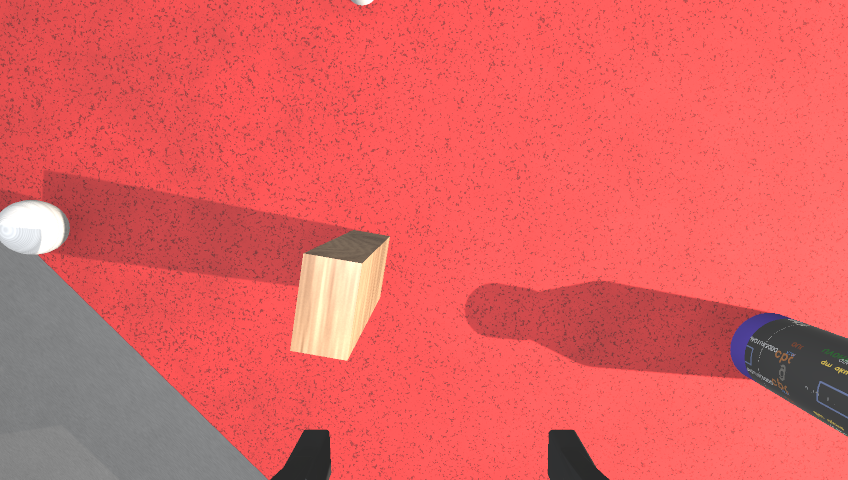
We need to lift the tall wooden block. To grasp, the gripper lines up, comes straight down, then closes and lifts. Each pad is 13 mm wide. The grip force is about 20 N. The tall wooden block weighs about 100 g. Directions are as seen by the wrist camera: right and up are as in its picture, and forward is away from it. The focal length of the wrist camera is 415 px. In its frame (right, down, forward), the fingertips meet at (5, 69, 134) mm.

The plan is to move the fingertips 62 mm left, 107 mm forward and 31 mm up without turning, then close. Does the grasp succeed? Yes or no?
Yes

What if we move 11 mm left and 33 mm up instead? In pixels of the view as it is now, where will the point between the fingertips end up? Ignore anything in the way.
(403, 349)

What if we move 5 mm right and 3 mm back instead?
(453, 457)

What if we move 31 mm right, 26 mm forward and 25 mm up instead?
(517, 354)

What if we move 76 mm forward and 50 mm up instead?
(433, 277)

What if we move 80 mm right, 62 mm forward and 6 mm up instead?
(603, 372)

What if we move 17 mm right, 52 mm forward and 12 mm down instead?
(471, 419)

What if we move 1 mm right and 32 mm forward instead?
(436, 411)

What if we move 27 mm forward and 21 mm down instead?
(436, 471)
